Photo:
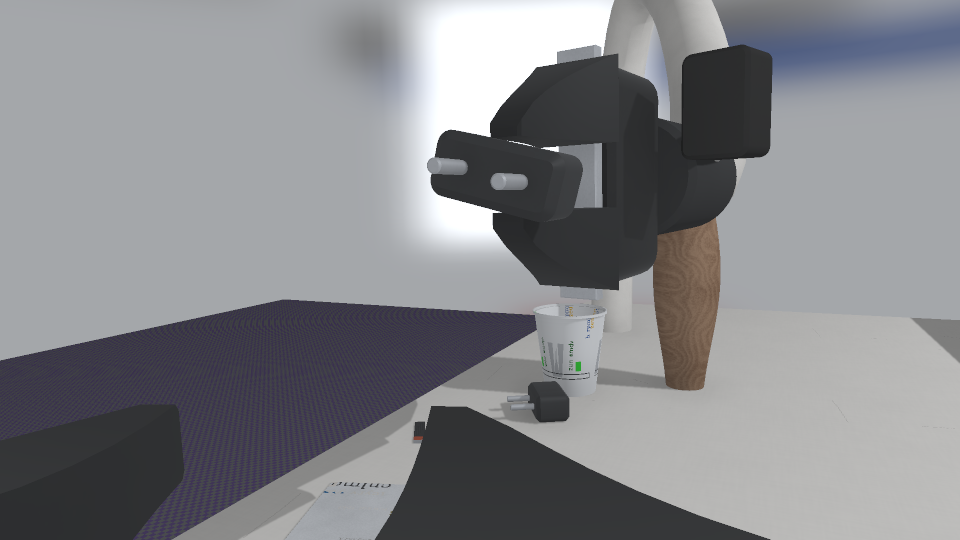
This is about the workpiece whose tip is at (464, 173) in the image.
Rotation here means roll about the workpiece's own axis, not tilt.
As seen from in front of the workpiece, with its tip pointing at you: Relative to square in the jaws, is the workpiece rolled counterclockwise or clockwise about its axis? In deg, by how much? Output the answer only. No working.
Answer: clockwise, 15°

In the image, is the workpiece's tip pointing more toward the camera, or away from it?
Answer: toward

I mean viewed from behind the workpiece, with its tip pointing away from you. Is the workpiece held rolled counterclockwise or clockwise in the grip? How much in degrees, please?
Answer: counterclockwise, 15°
